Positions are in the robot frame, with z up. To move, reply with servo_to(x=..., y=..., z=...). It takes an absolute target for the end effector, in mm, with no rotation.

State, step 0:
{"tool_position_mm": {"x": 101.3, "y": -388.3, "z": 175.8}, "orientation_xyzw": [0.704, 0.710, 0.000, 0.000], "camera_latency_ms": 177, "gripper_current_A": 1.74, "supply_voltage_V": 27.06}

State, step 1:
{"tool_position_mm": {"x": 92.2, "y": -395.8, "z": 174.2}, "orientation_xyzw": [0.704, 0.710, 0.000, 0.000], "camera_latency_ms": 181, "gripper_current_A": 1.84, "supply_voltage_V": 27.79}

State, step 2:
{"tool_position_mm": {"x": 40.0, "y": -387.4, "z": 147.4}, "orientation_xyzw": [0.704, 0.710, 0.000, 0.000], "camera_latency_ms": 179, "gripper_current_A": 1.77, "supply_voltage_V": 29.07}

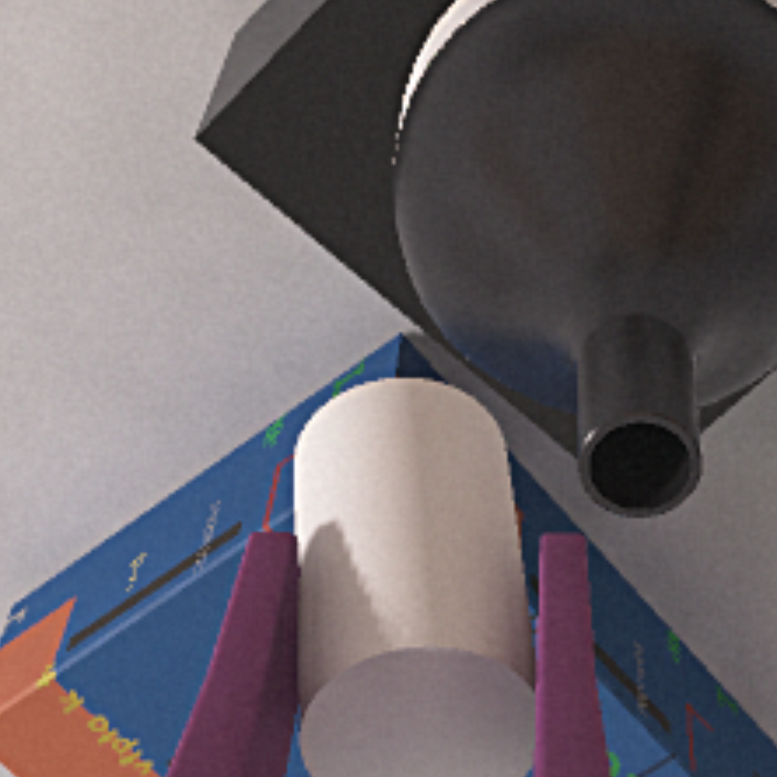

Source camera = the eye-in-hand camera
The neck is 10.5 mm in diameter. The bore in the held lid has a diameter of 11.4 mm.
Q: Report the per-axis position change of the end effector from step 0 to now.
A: {"x": -61.3, "y": 0.9, "z": -28.4}

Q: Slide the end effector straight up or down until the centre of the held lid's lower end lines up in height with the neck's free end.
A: servo_to(x=40.0, y=-387.4, z=122.5)

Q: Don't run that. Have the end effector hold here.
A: servo_to(x=40.0, y=-387.4, z=147.4)
